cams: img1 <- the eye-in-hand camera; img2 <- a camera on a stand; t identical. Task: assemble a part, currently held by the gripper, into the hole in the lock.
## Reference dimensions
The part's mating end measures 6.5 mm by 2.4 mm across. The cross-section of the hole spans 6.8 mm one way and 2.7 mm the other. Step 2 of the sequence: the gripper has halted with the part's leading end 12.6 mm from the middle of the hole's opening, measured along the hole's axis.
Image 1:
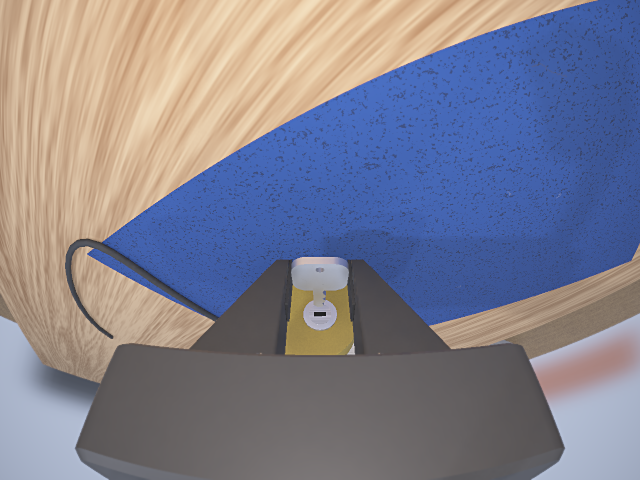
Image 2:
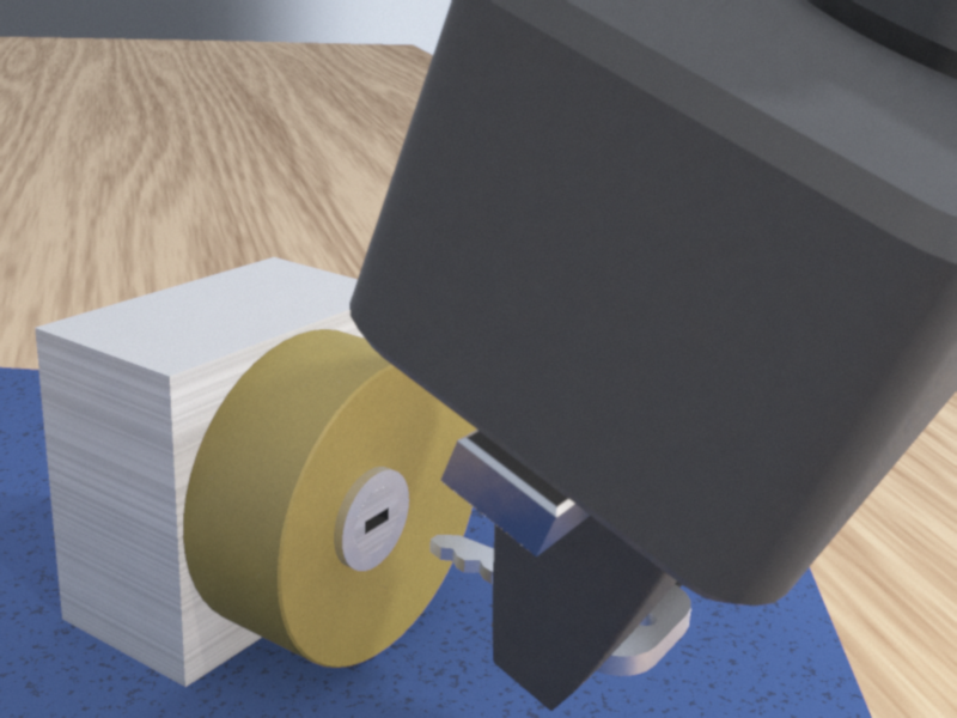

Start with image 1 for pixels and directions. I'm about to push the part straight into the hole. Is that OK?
Yes. It's lined up and straight, so slide it straight in.
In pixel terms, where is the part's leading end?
[319, 305]
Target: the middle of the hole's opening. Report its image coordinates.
[320, 314]
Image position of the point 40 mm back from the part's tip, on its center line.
[319, 267]
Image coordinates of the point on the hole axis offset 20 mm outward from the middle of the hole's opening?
[319, 299]
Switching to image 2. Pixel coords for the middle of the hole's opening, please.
[376, 520]
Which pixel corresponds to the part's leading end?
[433, 543]
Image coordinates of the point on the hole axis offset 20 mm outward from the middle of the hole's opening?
[468, 557]
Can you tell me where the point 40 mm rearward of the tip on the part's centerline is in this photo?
[639, 626]
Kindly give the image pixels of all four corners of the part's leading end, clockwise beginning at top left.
[430, 539], [437, 534], [436, 547], [429, 551]
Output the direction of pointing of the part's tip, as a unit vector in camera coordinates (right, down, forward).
[-0.82, -0.24, 0.51]
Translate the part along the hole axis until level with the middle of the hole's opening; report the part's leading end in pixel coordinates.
[376, 520]
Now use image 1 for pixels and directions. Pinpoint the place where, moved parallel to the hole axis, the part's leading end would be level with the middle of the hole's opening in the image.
[320, 314]
